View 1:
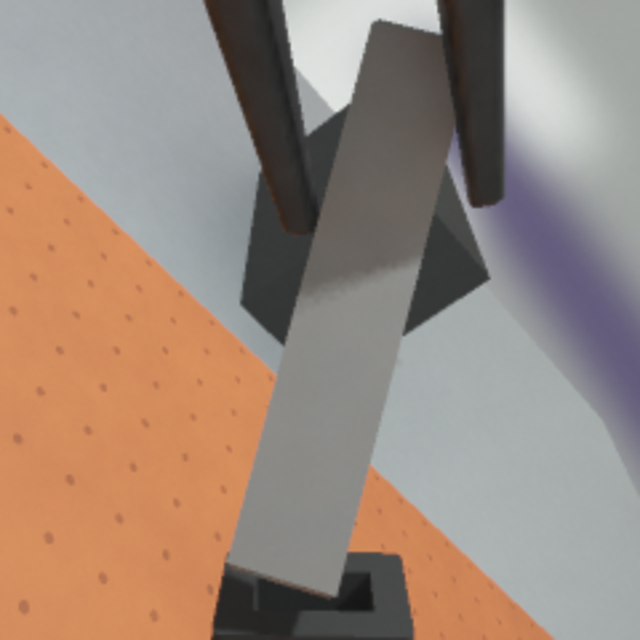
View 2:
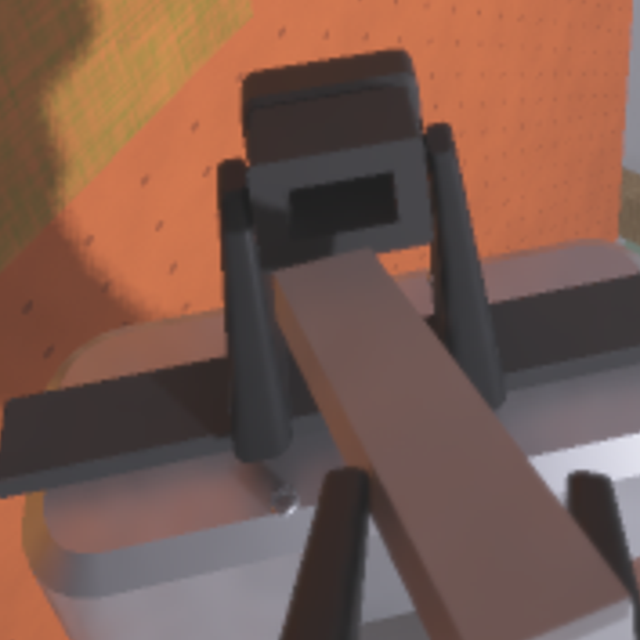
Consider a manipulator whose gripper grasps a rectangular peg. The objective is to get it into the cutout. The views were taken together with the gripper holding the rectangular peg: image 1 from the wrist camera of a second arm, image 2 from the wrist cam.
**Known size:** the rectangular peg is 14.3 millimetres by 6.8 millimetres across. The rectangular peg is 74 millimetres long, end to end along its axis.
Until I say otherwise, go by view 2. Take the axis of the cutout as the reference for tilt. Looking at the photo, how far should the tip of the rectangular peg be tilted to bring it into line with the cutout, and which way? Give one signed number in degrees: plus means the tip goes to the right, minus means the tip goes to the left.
14°
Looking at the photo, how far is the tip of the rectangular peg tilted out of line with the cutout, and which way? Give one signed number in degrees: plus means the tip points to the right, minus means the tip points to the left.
-14°
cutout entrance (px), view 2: (342, 206)
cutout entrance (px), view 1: (313, 590)
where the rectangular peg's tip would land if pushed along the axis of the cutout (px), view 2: (320, 251)
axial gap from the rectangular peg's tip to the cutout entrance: 6.4 mm
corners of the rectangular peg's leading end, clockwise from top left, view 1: (238, 553), (330, 581), (328, 598), (231, 568)
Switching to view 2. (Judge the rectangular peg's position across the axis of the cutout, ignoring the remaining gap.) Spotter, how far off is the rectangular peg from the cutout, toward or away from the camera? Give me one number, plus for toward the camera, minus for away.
-7.0 mm
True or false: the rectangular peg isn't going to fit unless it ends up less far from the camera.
True
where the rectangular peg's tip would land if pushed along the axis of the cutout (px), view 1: (281, 622)
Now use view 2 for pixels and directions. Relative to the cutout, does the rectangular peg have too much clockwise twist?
Yes.
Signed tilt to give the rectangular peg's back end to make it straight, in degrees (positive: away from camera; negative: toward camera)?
+12°
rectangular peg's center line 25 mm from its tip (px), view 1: (332, 383)
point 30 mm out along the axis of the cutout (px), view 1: (316, 378)
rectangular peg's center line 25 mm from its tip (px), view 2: (375, 368)
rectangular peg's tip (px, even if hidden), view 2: (322, 279)
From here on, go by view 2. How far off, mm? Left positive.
3.8 mm
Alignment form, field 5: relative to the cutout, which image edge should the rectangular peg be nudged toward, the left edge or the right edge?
Right edge
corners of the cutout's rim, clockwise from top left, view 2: (283, 190), (393, 171), (399, 222), (291, 242)
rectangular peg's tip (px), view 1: (282, 575)
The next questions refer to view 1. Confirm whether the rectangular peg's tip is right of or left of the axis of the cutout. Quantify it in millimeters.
4.2 mm left
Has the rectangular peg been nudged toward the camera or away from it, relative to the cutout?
Toward it
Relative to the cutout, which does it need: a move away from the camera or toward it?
away
